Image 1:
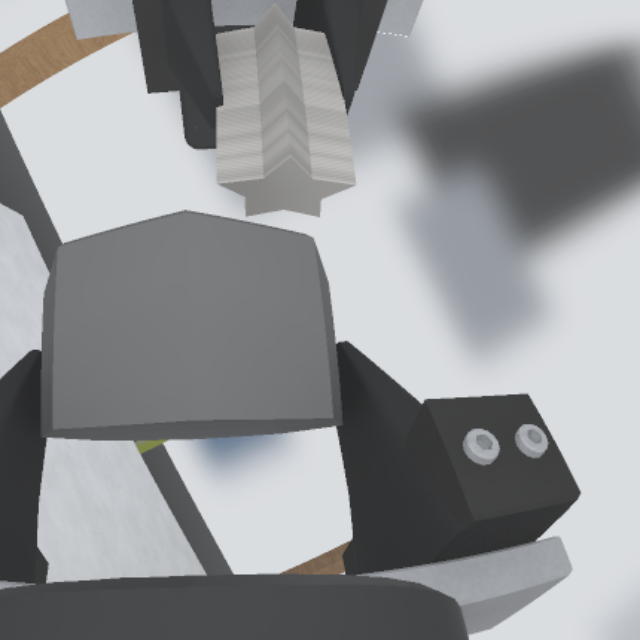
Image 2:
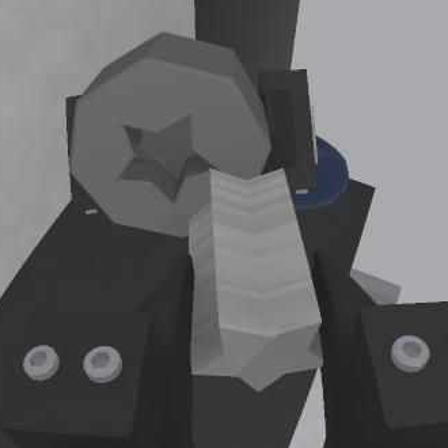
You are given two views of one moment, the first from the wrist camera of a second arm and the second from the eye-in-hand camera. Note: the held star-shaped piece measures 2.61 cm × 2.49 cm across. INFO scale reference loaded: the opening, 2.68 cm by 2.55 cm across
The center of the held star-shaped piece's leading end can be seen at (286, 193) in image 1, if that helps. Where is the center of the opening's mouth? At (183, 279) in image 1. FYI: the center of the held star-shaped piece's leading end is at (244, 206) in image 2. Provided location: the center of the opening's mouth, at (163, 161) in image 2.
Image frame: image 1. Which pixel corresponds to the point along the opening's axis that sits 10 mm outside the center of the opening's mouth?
(182, 232)

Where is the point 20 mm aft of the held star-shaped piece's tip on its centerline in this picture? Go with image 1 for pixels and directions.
(280, 112)

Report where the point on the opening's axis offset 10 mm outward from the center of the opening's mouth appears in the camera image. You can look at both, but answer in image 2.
(158, 182)

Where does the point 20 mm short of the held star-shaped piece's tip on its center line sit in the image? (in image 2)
(252, 270)

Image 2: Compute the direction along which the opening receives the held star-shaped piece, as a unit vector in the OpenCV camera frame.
[-0.04, -0.71, 0.70]

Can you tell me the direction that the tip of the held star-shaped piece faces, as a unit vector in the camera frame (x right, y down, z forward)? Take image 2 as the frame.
[-0.10, -0.76, 0.64]

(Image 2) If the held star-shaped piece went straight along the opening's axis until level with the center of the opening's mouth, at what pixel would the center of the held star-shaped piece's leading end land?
(242, 172)

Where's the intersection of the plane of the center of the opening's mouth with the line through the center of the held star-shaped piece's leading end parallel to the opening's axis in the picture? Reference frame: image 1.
(295, 265)

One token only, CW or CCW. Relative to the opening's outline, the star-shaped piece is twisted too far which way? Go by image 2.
CW

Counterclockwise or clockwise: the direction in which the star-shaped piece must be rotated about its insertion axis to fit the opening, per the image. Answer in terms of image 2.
counterclockwise

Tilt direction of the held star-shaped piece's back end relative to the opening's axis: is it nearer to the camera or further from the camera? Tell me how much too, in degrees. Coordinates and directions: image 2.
4 degrees further

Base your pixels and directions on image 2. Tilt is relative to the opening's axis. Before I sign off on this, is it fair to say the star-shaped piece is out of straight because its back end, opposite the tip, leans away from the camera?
Yes
